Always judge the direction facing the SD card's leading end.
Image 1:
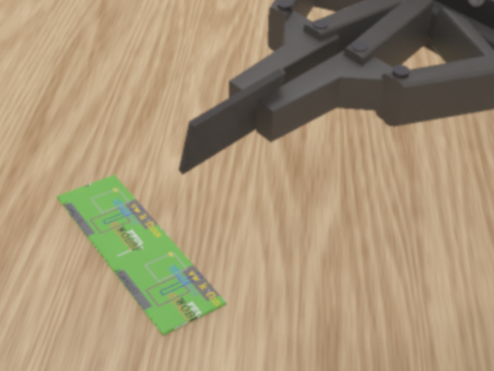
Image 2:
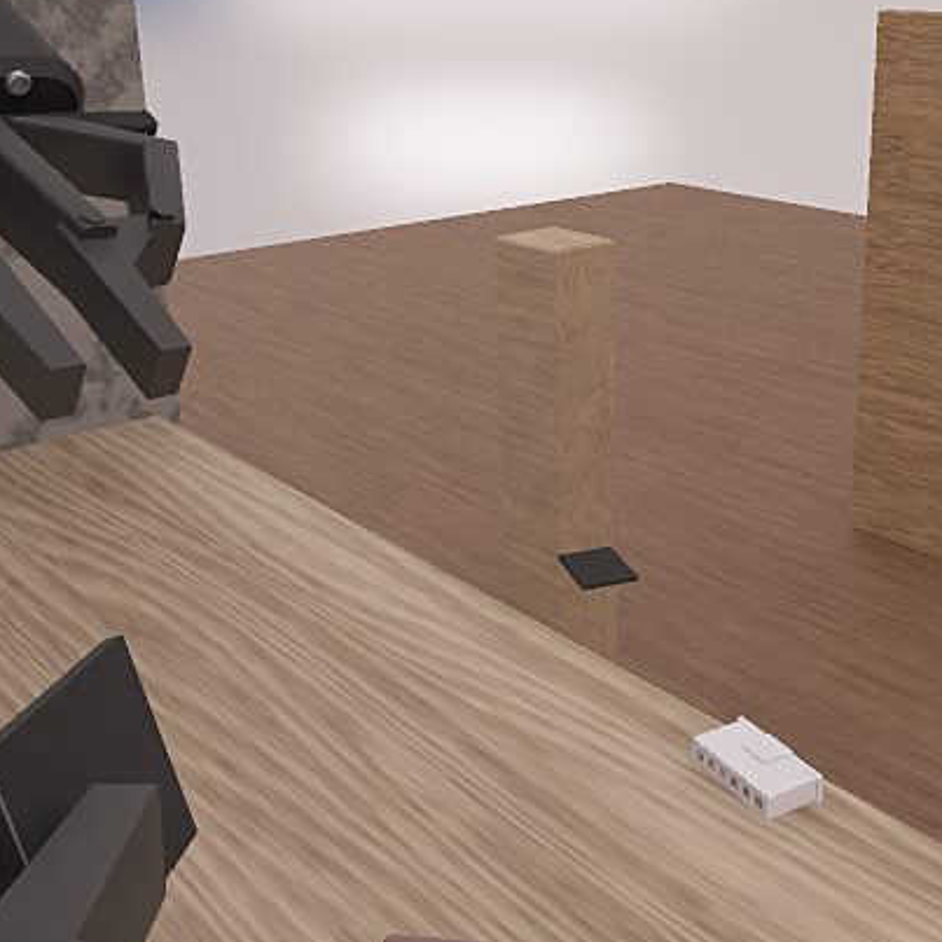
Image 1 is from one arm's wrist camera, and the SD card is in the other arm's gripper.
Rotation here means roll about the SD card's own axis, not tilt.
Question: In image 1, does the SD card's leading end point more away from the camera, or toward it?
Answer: Toward

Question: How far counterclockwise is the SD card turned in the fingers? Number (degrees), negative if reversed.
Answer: -17
